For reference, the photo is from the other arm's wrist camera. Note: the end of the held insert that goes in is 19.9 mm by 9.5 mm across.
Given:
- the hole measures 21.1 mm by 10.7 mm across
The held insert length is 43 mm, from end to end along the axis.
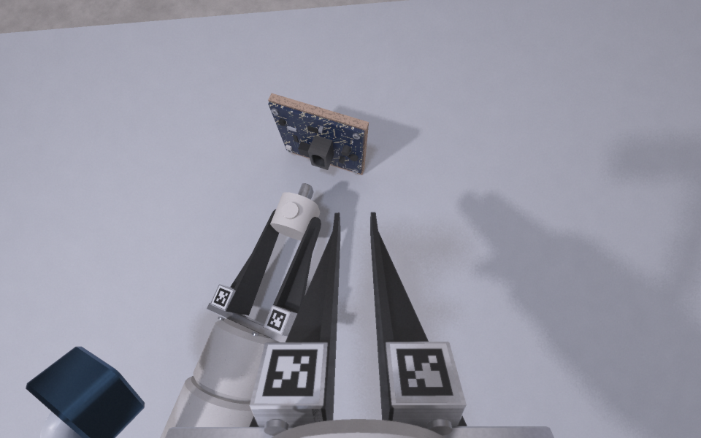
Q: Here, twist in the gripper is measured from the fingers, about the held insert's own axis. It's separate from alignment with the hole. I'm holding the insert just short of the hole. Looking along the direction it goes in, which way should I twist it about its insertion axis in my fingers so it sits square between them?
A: Counterclockwise
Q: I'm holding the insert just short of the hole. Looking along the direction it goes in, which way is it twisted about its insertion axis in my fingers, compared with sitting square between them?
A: Clockwise
